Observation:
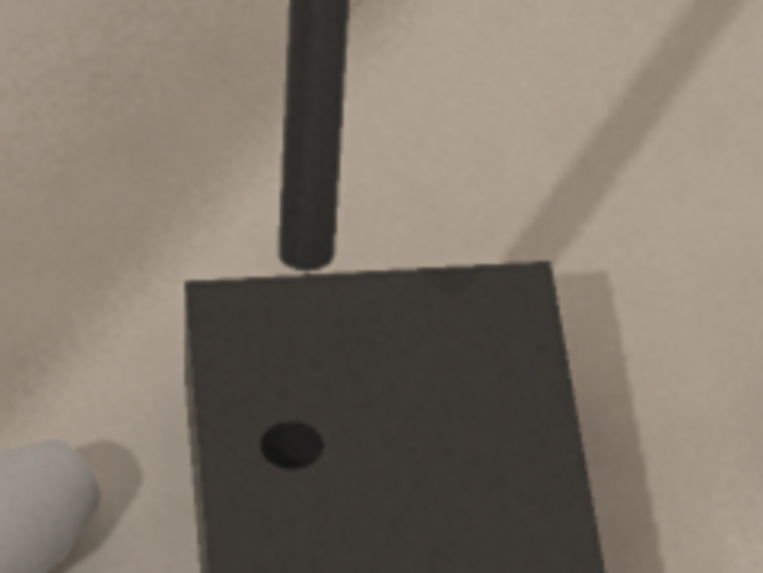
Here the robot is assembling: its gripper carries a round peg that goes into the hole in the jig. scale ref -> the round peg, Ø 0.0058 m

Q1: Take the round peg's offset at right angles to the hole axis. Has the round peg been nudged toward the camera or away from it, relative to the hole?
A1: Toward it

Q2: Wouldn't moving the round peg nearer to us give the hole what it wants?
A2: No

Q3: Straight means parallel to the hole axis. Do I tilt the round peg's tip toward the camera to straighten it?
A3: No.

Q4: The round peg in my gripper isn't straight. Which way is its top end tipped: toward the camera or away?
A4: Away from the camera.

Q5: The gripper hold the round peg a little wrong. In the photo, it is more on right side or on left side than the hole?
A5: Right side

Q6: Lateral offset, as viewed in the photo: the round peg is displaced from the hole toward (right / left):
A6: Right

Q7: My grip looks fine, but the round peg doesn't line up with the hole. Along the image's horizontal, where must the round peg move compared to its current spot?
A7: To the left of it.
